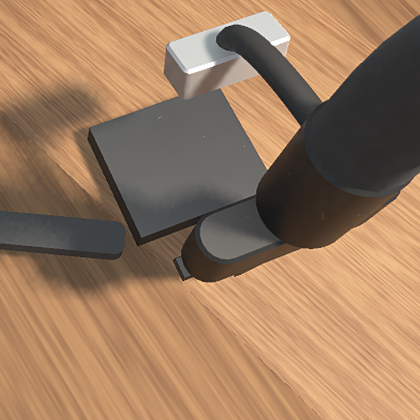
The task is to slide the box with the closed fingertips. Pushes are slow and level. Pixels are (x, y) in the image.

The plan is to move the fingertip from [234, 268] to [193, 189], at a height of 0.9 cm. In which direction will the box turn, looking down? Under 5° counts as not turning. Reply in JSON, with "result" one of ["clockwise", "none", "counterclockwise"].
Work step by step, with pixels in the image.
In the image, it goes mostly up.
The center of mass is at [178, 162].
The push's line passes through the center of mass.
Pushing up, through the center of mass, slides it with almost no turn.
Answer: {"result": "none"}
